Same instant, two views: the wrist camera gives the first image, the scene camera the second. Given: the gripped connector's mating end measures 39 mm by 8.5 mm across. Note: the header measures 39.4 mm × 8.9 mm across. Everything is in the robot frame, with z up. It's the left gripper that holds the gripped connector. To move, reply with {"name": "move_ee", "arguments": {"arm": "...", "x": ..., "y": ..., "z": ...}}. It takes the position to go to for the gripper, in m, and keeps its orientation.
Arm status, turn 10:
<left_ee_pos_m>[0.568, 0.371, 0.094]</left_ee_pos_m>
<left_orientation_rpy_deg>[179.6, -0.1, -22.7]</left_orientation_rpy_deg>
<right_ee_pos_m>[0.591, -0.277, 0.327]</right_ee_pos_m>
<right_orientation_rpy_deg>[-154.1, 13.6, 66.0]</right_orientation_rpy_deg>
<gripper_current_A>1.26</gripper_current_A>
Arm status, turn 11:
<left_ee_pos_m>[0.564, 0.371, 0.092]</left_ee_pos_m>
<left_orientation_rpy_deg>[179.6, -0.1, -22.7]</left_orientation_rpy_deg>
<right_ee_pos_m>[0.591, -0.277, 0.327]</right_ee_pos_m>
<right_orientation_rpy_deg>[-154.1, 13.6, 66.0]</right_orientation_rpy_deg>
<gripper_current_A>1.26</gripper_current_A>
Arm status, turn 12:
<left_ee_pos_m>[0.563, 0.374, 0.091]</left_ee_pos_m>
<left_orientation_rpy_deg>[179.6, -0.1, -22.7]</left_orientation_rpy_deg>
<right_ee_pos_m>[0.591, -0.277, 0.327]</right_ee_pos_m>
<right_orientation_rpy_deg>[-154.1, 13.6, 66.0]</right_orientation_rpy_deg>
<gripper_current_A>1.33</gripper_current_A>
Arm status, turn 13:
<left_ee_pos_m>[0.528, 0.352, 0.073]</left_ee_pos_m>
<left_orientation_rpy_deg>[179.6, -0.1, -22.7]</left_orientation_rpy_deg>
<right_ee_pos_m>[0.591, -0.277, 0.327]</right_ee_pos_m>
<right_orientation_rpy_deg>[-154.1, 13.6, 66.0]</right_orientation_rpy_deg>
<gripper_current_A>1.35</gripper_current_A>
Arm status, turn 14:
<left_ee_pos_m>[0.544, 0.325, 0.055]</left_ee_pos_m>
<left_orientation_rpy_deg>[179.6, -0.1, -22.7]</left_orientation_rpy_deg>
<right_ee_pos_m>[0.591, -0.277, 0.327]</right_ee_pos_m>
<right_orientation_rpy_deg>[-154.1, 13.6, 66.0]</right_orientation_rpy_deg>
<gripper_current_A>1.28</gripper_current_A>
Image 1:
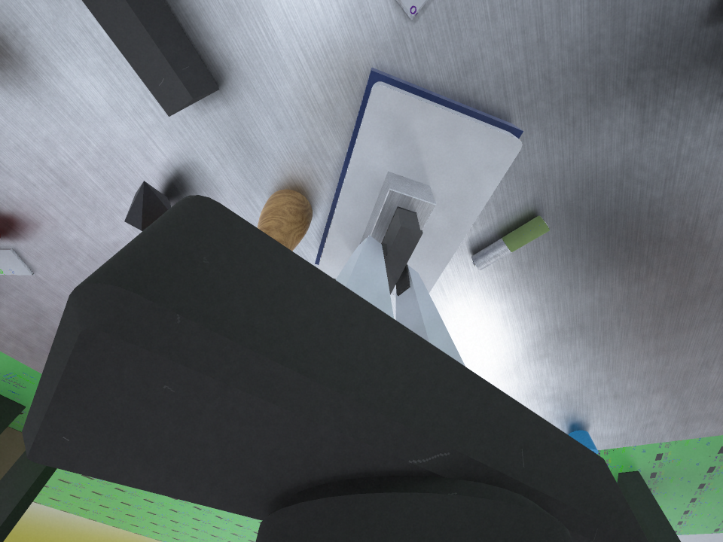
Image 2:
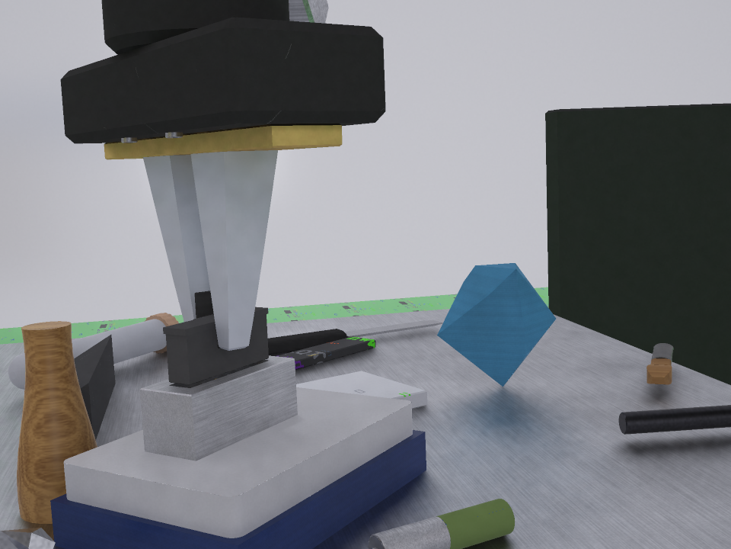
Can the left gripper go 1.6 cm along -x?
{"name": "move_ee", "arguments": {"arm": "left", "x": 0.528, "y": 0.325, "z": 0.055}}
